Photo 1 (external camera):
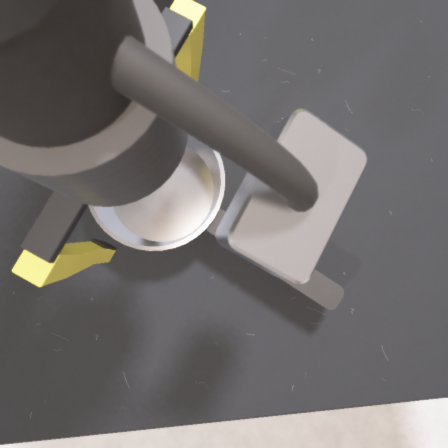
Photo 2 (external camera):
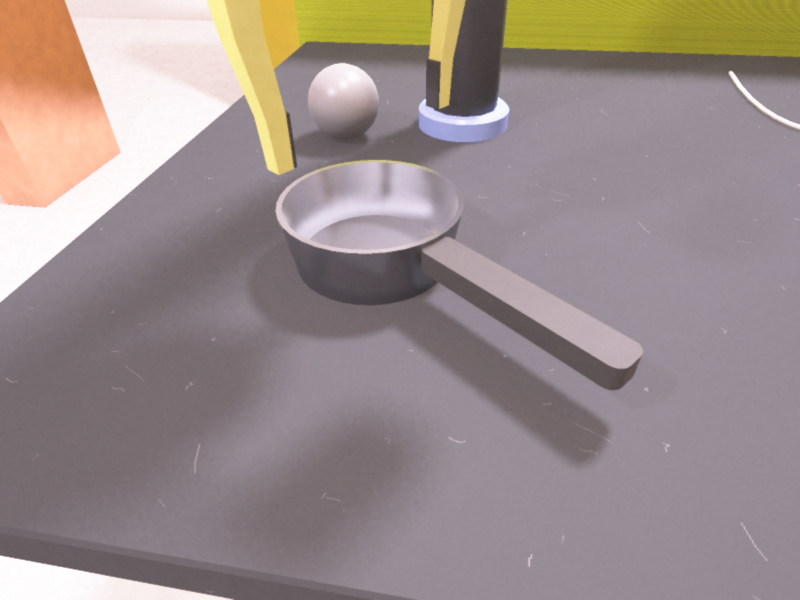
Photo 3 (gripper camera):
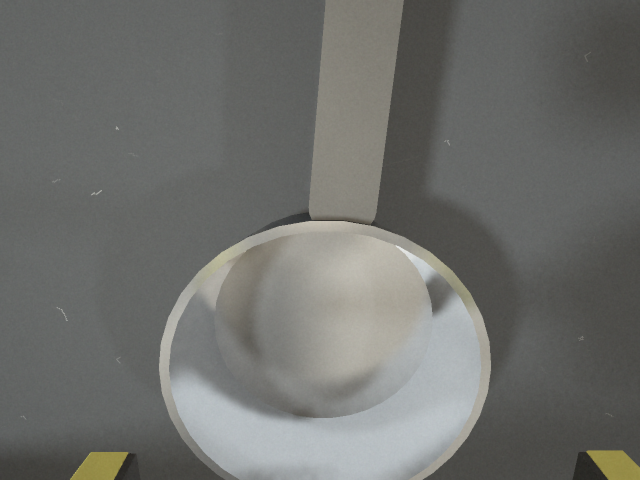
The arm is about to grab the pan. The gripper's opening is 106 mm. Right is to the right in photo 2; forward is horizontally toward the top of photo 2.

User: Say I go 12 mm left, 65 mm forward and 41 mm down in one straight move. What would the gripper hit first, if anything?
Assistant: Nothing
